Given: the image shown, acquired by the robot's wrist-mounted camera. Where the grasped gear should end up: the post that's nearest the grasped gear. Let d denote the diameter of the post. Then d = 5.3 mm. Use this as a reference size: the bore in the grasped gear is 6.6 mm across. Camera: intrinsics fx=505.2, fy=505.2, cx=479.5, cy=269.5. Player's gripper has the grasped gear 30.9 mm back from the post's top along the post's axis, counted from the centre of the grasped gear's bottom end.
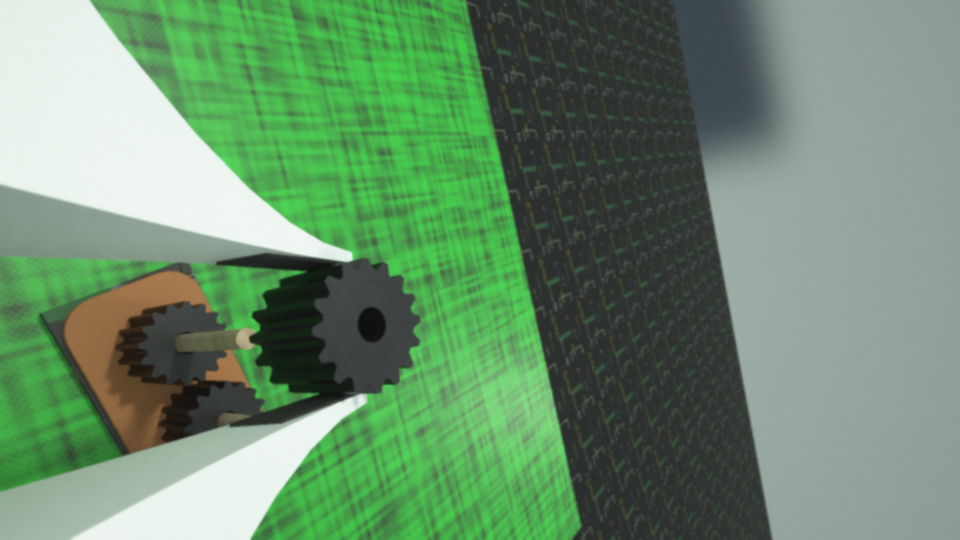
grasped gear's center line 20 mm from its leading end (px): x=368, y=325
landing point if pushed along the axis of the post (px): x=238, y=337
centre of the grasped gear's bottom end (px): x=307, y=332
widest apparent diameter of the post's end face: 22 px
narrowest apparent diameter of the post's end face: 20 px
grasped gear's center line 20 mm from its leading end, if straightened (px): x=367, y=328
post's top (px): x=246, y=338
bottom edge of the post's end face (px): x=247, y=349
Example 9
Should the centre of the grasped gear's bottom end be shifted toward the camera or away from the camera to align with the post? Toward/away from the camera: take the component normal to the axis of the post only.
away
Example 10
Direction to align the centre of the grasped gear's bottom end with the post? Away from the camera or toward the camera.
away
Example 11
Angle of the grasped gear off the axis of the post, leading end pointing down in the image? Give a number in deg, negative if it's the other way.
2
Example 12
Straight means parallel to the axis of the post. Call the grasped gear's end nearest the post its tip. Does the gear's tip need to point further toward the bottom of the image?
No
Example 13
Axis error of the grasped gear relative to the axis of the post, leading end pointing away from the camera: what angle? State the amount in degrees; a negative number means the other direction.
-1
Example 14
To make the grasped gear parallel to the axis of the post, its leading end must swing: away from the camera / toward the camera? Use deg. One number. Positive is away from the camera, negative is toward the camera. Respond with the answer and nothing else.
1
